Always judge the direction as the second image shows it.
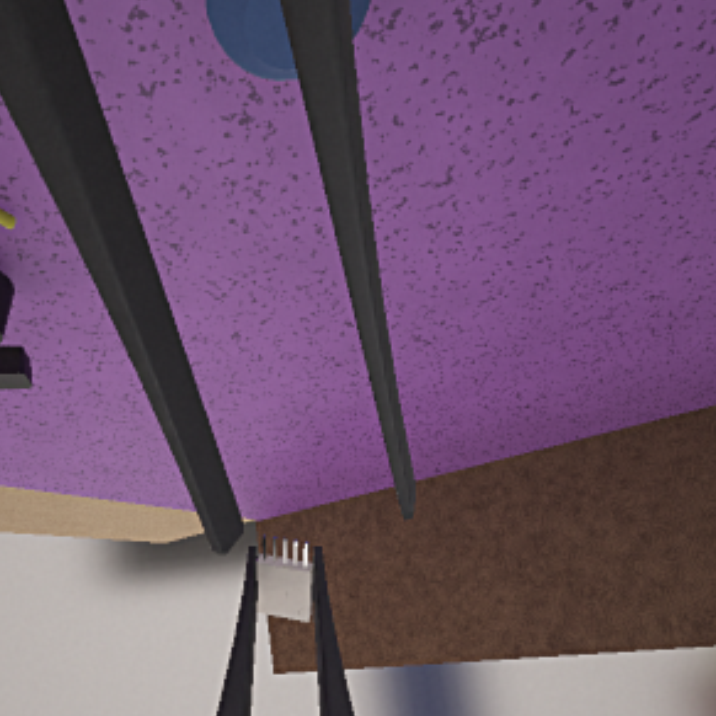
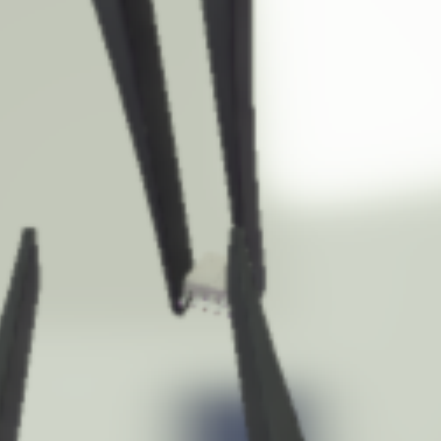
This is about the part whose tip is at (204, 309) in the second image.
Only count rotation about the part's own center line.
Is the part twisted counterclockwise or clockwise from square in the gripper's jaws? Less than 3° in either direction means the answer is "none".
clockwise
